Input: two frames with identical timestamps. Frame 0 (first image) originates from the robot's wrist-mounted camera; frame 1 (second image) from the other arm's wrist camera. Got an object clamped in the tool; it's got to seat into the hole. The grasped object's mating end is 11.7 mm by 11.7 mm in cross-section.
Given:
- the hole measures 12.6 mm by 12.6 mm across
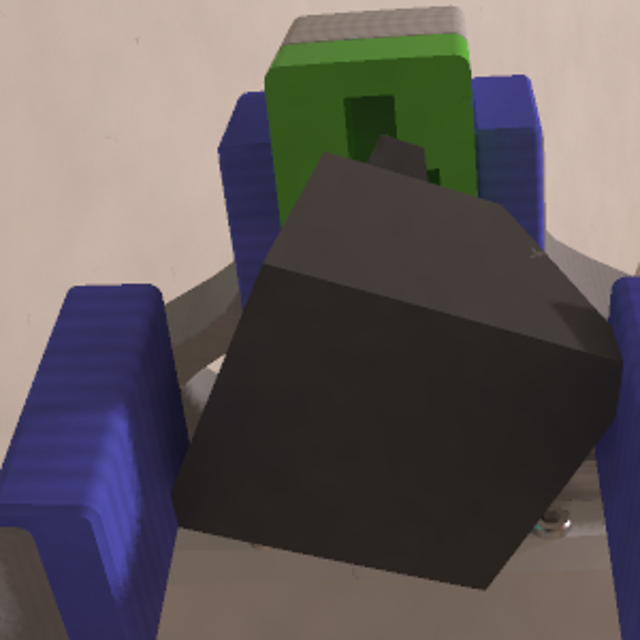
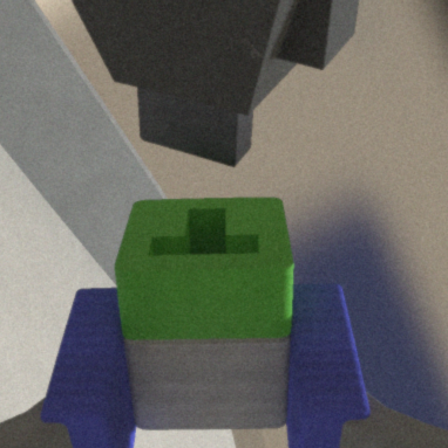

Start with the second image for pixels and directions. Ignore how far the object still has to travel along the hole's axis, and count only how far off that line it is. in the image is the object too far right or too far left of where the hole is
too far right
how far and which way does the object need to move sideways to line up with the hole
1.1 mm left
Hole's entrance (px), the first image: (373, 157)
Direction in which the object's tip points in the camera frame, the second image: [-0.03, 0.62, 0.78]
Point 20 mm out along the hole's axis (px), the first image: (362, 236)
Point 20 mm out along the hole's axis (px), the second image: (199, 65)
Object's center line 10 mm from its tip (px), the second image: (212, 51)
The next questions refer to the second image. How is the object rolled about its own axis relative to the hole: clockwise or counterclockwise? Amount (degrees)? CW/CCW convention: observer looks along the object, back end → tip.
25.8° clockwise
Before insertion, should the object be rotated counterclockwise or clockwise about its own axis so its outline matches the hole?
Counterclockwise
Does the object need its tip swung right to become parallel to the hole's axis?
Yes
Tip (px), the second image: (211, 129)
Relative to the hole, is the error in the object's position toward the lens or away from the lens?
Away from the lens
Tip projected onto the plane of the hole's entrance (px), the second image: (214, 225)
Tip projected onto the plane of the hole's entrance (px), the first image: (383, 146)
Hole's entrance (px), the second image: (205, 229)
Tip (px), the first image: (377, 189)
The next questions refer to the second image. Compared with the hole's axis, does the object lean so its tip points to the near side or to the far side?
Far side
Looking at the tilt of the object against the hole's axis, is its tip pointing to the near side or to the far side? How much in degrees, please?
15.9° to the far side
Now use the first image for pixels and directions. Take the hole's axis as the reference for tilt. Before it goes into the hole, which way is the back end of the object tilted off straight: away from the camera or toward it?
The back end is tilted 14.9° away from the camera.
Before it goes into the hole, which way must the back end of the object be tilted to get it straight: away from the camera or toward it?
The back end must be tilted 14.9° toward the camera.
